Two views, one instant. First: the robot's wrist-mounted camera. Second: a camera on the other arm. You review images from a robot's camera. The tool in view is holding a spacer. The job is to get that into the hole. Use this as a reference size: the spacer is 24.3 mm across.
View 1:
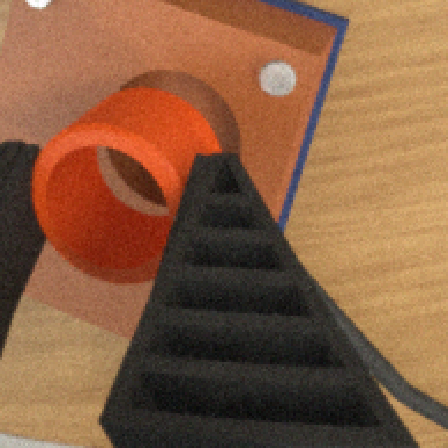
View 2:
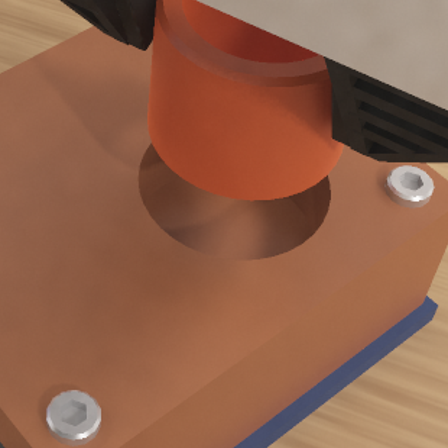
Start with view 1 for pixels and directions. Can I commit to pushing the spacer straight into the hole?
Yes. It's lined up and straight, so push it straight in.

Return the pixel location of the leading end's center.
(150, 161)

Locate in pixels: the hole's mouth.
(171, 141)

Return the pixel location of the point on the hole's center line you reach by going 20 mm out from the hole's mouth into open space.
(131, 183)

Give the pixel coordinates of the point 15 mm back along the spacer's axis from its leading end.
(117, 197)

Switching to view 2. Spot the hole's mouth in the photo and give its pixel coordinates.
(234, 182)

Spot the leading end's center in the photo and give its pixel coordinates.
(245, 123)

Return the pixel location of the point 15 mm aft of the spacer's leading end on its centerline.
(261, 33)

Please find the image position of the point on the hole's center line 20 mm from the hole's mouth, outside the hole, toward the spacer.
(253, 72)

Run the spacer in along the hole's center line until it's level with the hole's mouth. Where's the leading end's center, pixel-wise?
(235, 181)

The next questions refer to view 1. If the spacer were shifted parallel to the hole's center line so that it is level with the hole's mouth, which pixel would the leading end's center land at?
(171, 139)
